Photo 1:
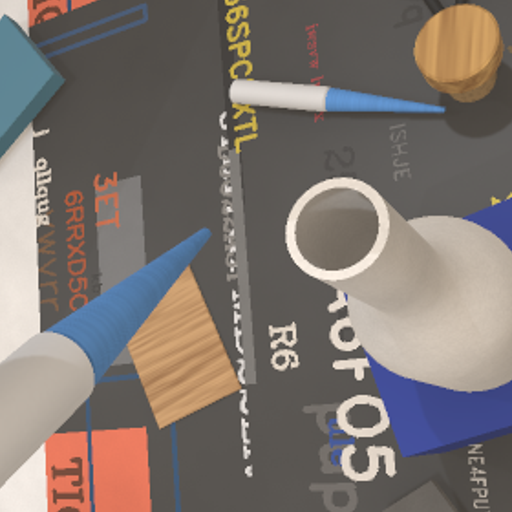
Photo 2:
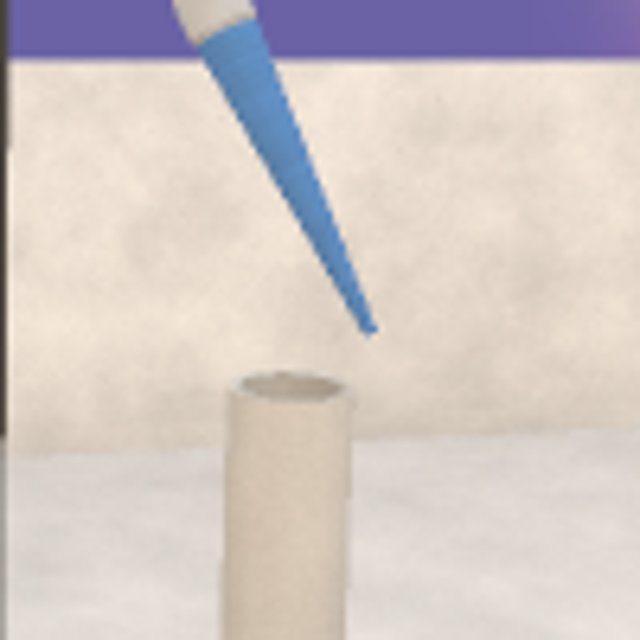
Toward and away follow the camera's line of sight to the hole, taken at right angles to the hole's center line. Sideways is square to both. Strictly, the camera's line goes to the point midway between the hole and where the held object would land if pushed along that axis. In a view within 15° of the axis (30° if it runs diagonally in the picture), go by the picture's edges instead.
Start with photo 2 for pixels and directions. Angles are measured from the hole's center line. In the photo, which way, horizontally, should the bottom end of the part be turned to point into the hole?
Left
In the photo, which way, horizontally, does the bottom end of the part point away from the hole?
Right
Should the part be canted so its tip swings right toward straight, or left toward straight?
Left
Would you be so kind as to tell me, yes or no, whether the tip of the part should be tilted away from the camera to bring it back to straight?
Yes
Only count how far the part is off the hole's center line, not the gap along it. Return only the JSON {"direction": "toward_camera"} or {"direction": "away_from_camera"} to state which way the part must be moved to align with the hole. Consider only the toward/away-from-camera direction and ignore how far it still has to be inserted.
{"direction": "toward_camera"}
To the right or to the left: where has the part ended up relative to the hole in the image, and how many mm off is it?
To the right, 10.8 mm
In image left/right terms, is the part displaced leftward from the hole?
No
